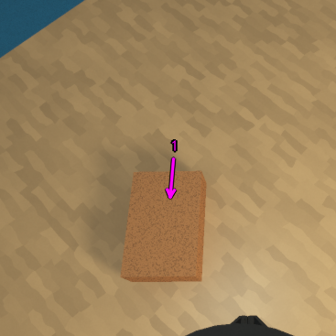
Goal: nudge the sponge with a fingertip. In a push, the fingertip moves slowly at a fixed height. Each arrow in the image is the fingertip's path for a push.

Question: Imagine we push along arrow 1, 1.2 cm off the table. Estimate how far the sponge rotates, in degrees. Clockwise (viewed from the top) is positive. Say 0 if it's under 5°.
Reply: 0
